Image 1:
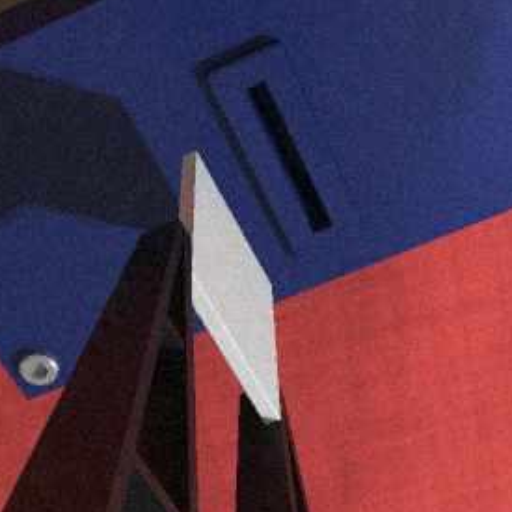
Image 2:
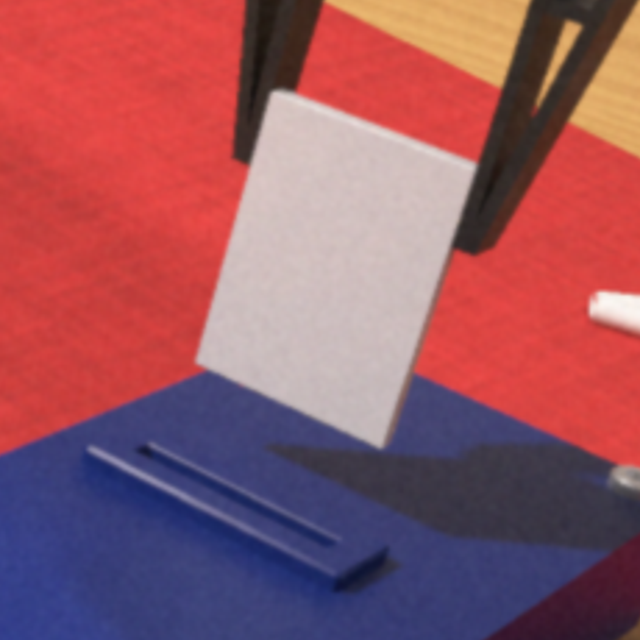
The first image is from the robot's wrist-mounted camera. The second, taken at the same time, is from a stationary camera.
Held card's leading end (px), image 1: (228, 222)
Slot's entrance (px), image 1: (289, 161)
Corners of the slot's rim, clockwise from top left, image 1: (243, 90), (264, 82), (332, 226), (313, 233)
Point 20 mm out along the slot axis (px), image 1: (297, 228)
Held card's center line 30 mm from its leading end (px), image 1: (230, 343)
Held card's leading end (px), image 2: (290, 403)
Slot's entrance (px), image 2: (235, 493)
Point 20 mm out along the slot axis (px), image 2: (285, 326)
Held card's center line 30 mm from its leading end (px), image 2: (370, 146)
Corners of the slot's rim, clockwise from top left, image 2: (134, 450), (149, 443), (340, 539), (326, 547)
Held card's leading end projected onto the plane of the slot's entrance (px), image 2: (271, 463)
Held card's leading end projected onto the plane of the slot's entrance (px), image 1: (228, 198)
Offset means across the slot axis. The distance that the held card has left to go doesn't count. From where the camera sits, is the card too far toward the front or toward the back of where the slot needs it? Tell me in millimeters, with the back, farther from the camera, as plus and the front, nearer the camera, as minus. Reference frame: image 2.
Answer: +10 mm
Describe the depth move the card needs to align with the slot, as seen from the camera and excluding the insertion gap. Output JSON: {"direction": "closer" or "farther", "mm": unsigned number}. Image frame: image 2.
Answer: {"direction": "closer", "mm": 10}
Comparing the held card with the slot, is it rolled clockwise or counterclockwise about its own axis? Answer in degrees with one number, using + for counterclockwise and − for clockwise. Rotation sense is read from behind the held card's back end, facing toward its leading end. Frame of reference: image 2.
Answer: 1
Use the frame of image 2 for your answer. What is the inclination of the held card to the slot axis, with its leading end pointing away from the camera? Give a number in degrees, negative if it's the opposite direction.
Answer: 0
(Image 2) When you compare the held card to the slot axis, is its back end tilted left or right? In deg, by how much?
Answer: 0°
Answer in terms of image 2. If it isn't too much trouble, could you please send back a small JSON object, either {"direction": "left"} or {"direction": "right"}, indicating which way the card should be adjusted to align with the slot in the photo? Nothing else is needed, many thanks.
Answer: {"direction": "left"}
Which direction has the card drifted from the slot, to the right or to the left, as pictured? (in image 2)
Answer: It has drifted to the right.
